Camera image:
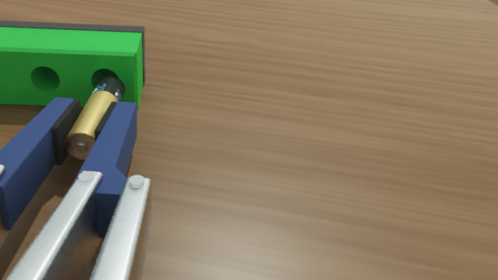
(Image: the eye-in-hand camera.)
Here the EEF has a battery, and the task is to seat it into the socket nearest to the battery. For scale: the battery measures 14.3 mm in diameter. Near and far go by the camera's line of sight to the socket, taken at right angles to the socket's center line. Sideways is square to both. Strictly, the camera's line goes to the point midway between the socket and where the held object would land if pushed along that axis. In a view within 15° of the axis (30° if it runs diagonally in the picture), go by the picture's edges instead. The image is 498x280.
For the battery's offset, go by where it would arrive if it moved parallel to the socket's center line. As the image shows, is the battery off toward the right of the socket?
Yes
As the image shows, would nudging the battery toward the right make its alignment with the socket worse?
Yes
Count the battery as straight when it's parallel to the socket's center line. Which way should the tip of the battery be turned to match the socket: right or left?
Left
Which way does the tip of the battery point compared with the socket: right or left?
Right
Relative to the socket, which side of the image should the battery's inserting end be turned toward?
Left
